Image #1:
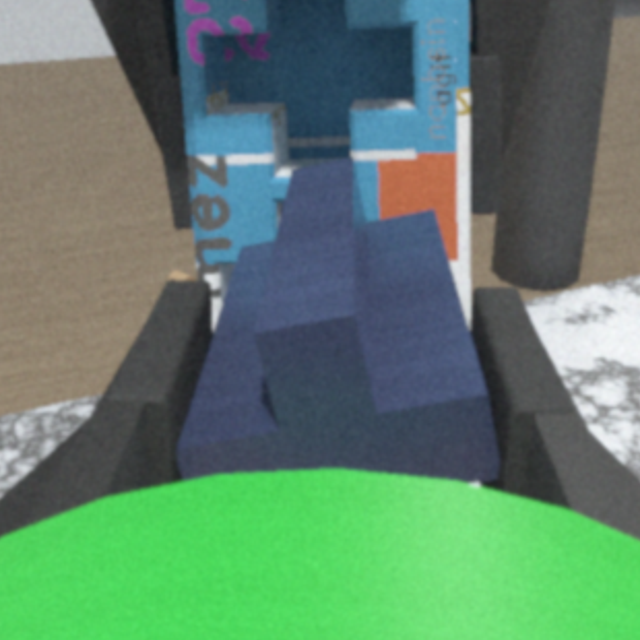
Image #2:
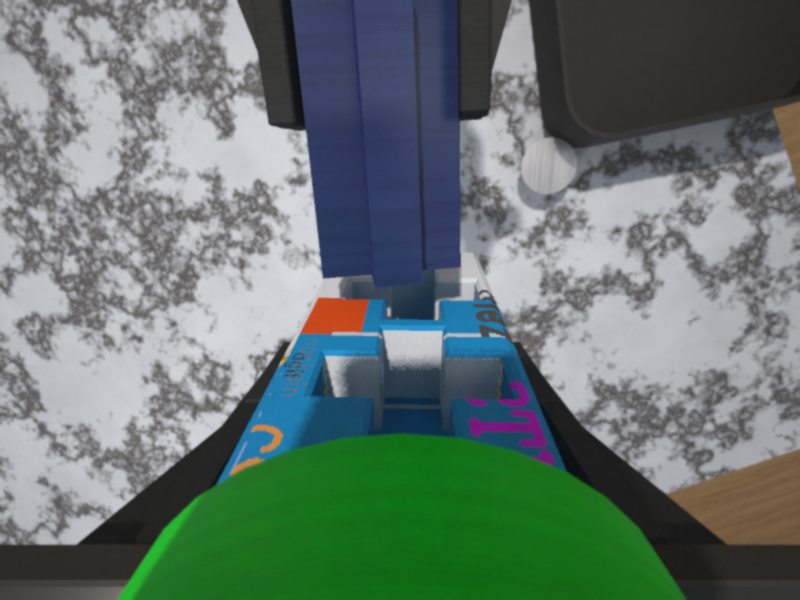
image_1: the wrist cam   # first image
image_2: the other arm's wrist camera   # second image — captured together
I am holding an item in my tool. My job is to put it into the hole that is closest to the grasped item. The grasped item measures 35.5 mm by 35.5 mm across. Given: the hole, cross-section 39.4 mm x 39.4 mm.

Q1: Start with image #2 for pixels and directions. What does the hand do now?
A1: Tilt the item's back end 3° right and 6° toward the camera, pivoting on its leading end. Roll it 10° clockwise, as seen from its back end. Shift the item 6 mm right and 12 mm away from the camera. Then slide it straight in.
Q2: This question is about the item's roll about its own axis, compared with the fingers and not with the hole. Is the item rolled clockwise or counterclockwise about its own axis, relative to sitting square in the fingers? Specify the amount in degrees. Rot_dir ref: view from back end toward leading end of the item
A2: Counterclockwise, 13°
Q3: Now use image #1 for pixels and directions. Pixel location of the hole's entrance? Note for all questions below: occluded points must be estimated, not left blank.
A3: [318, 300]
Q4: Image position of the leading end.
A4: [343, 255]
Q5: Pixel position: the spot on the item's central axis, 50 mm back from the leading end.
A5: [340, 398]
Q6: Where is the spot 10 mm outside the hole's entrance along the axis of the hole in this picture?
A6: [313, 317]
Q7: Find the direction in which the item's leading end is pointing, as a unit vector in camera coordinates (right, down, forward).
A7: [0.02, -0.33, 0.94]
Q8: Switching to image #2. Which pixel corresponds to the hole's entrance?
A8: [413, 288]
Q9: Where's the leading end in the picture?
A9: [390, 267]
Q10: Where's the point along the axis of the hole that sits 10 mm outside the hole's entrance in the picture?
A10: [413, 256]
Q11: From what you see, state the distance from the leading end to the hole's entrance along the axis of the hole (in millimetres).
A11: 11 mm
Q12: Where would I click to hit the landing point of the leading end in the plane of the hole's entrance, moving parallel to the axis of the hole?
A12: [391, 305]
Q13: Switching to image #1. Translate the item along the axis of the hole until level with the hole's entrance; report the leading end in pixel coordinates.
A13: [346, 240]
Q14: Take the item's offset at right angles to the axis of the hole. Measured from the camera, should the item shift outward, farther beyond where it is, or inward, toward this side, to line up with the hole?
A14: Outward
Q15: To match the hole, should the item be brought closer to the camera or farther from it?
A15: Farther
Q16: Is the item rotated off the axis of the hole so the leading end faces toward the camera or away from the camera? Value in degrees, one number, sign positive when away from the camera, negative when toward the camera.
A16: -5
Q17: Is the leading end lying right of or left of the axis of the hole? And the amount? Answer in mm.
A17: Right, 2 mm
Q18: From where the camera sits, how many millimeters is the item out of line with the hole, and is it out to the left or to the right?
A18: 2 mm, to the right
